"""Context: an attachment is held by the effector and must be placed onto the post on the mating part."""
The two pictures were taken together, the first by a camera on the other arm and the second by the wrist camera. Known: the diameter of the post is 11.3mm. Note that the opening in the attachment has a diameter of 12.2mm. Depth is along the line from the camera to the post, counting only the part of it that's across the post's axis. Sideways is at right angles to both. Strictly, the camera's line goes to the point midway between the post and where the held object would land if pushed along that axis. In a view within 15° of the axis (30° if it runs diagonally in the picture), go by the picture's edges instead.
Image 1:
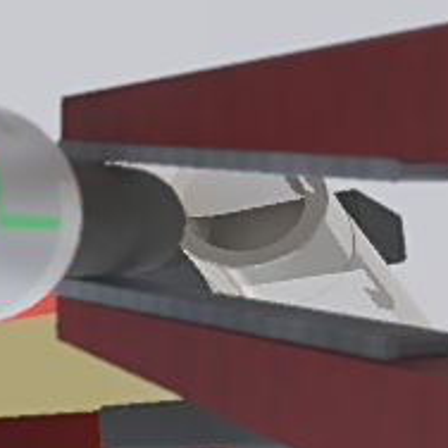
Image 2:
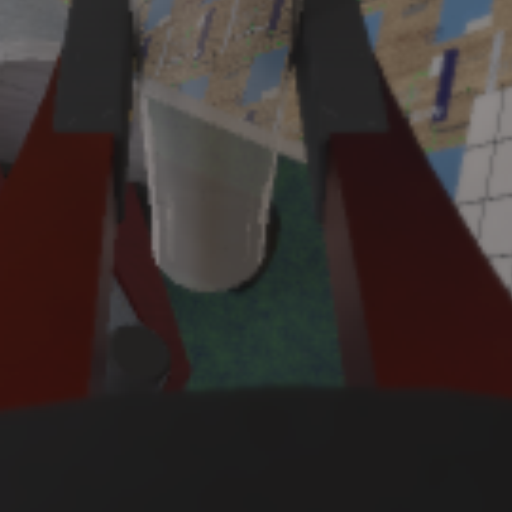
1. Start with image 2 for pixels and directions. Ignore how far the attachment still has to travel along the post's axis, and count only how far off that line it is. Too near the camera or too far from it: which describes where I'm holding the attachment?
Too far from it.
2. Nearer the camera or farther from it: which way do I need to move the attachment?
Nearer the camera.
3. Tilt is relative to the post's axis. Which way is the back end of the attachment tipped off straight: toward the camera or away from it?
The back end is tipped toward the camera.
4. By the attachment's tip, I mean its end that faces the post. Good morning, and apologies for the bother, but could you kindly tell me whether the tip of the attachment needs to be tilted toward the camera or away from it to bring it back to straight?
Toward
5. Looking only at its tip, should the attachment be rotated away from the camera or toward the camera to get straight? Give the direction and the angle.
Toward the camera, 12°
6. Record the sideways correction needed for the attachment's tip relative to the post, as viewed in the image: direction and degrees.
Left, 17°
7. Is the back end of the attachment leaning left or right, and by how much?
Left, 17°
